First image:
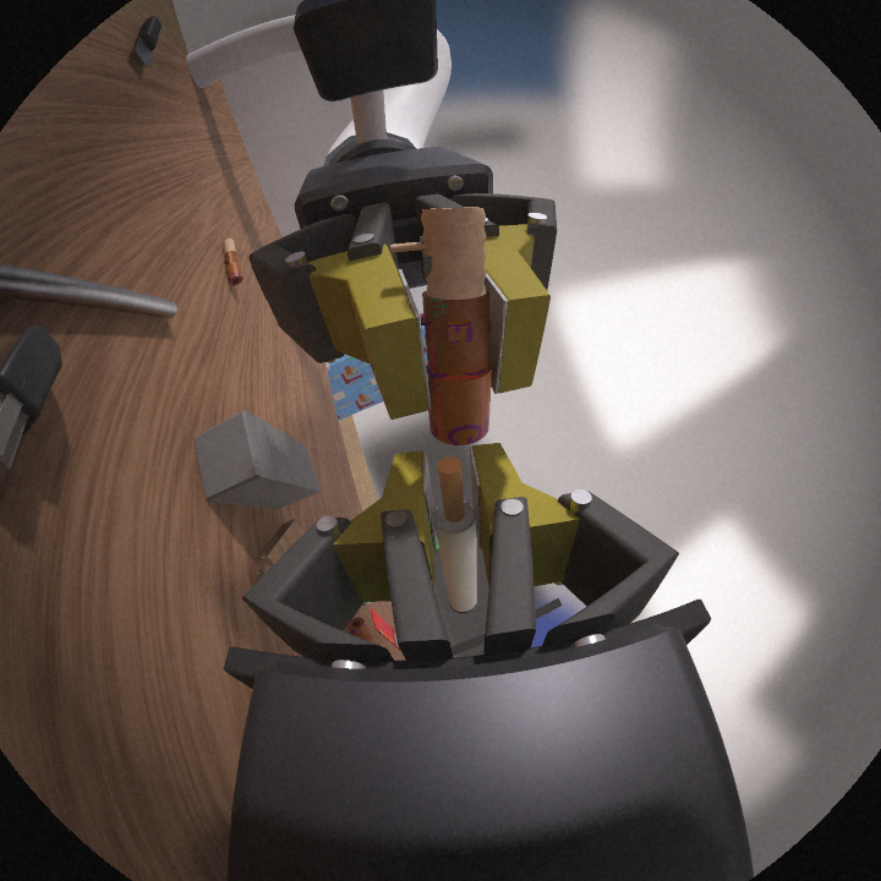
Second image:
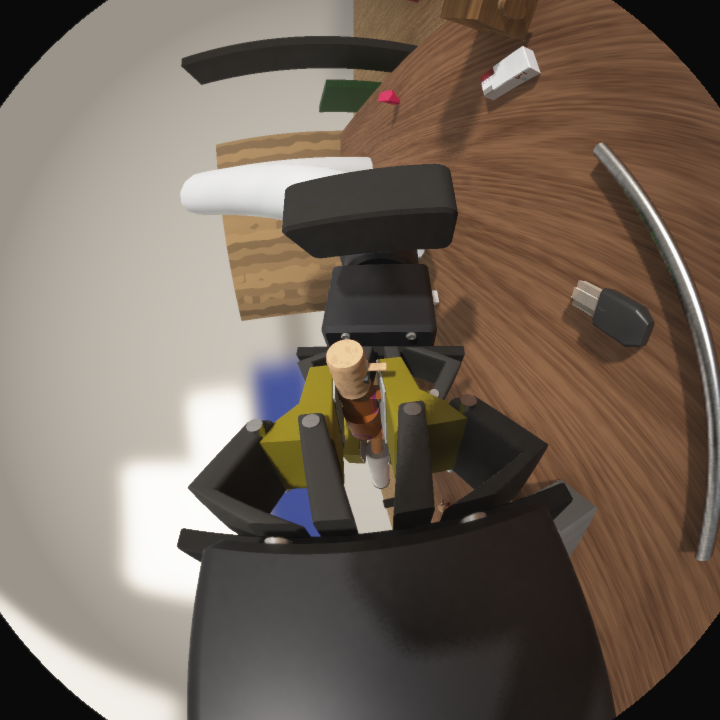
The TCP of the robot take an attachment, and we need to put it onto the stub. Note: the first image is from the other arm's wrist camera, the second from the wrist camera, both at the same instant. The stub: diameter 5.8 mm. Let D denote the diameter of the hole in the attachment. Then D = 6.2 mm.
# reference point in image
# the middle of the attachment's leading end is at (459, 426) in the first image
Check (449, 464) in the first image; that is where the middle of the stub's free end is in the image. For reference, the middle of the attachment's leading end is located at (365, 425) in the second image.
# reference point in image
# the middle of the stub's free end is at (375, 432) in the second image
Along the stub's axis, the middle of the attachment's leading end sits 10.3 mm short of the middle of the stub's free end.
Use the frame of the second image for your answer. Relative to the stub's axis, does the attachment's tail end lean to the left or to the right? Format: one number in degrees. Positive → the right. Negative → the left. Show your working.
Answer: Leading end at (365, 425)
30 mm back along its center line: (354, 385)
If it were straight, that would be at (358, 384)
The difference has a component of 4.5 px to the left
At about 3.19 px/mm, that's 4.5 / 3.19 = 1.4 mm
Its tail end leans asin(1.4 / 30) = 3° that way, so its leading end points to the right
Answer: -3
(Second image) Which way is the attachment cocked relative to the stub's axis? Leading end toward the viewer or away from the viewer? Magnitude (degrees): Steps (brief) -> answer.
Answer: If it were straight, the attachment would be seen about 26° from end-on
It's seen about 26° from end-on
Its tail end leans 26 - 26 = 0°
Answer: 0°
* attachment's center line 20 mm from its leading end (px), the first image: (457, 345)
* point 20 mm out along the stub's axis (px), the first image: (442, 396)
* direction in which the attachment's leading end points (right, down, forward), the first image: [0.05, 0.76, 0.64]
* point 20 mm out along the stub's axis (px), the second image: (372, 411)
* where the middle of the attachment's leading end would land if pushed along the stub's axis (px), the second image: (367, 435)
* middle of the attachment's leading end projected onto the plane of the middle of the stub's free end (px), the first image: (461, 459)
